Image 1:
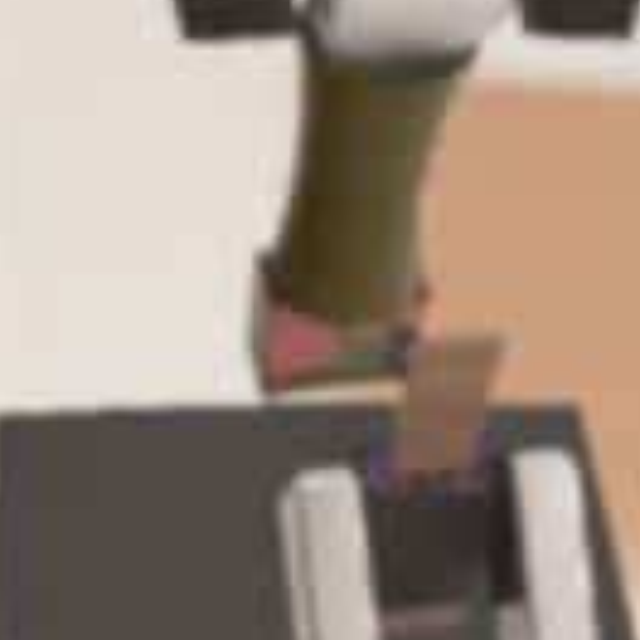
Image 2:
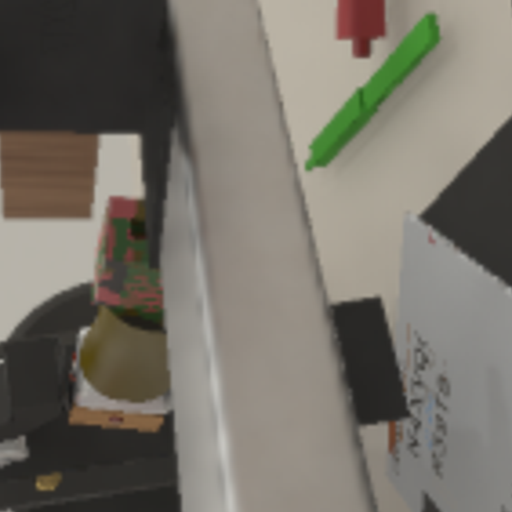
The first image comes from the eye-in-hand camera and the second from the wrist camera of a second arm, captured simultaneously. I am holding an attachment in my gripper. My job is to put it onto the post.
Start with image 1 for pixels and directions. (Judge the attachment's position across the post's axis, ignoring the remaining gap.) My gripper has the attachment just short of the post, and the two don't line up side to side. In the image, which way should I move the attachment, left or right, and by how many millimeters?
Right, 13.7 mm

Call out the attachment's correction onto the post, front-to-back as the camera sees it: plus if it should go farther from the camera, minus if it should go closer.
+6.4 mm

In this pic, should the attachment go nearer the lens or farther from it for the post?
Farther

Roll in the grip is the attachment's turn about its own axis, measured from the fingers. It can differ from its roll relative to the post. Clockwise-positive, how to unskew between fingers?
+13°

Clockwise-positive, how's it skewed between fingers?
-13°

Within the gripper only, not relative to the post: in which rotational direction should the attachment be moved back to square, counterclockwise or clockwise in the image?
Clockwise

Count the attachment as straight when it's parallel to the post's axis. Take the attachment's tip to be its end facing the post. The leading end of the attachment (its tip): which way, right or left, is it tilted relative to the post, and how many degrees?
Left, 2°

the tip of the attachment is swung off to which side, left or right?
left

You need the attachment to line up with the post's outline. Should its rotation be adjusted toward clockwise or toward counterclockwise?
It should be adjusted toward clockwise.
